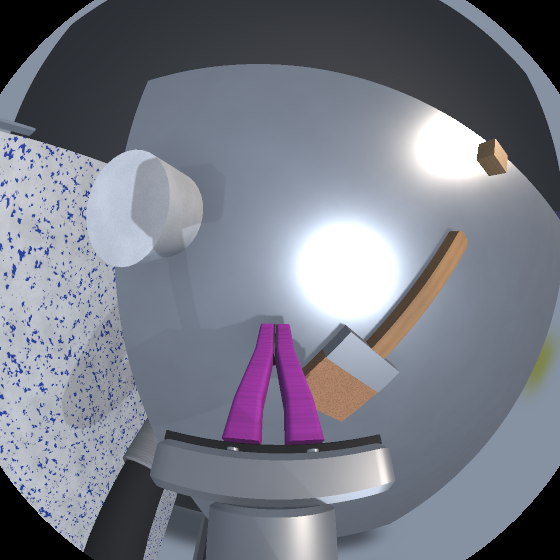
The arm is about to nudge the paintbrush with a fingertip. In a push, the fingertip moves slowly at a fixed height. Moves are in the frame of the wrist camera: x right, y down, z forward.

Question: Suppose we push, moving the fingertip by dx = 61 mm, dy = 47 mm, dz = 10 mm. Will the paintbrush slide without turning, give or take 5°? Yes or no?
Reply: No
